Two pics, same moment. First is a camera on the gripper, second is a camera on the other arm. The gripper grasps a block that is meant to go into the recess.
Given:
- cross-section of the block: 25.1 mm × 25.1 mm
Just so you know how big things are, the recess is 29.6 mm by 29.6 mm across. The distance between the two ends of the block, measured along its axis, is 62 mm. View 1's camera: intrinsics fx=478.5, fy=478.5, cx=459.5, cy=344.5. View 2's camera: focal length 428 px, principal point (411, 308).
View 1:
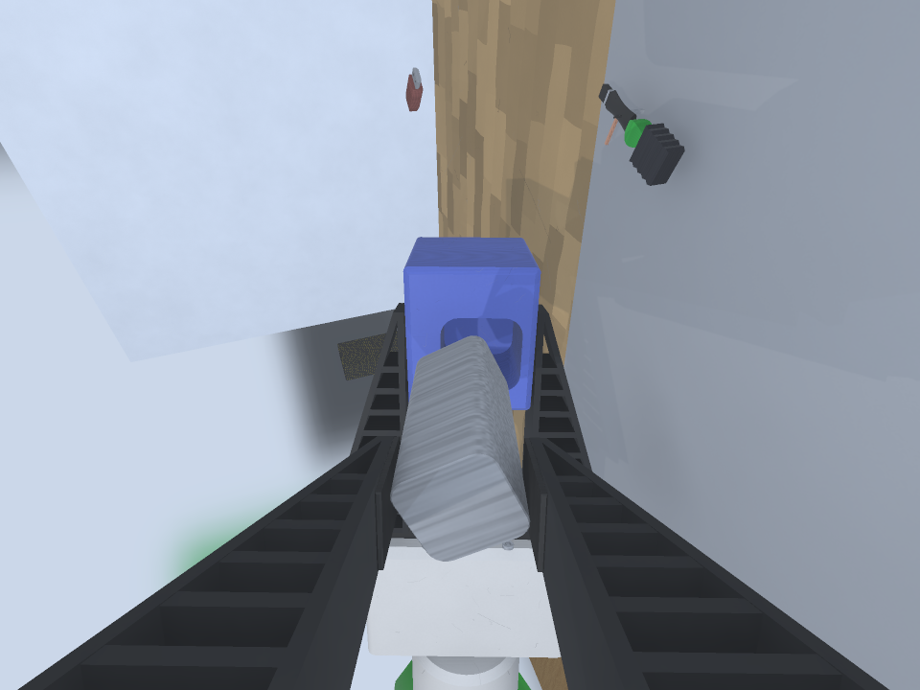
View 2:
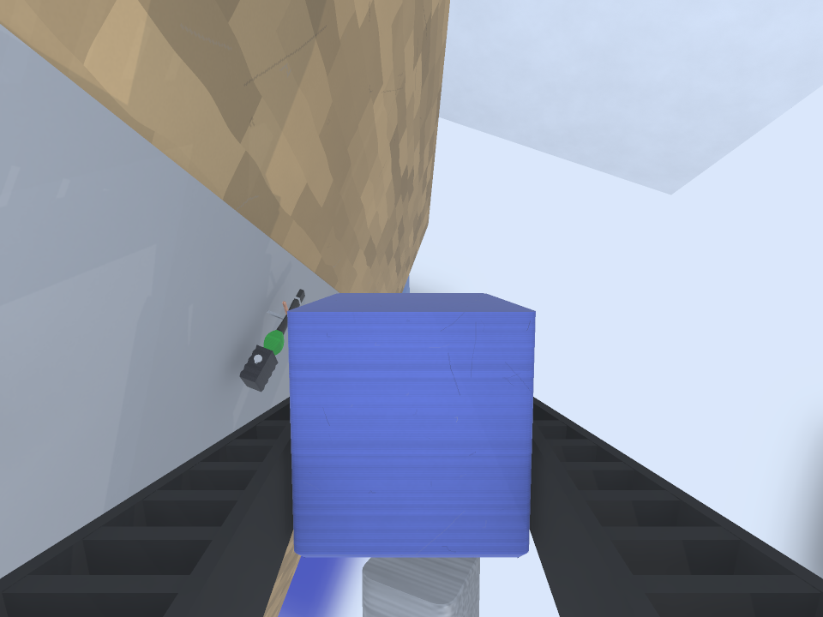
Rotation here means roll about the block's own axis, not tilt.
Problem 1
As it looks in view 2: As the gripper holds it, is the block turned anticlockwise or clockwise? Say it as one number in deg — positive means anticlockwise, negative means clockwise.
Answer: -27
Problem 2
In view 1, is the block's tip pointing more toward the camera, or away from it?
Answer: away
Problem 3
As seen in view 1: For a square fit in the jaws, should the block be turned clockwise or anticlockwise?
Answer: clockwise
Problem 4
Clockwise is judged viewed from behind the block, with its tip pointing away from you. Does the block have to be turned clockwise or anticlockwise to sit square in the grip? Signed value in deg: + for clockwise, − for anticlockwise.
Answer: +27
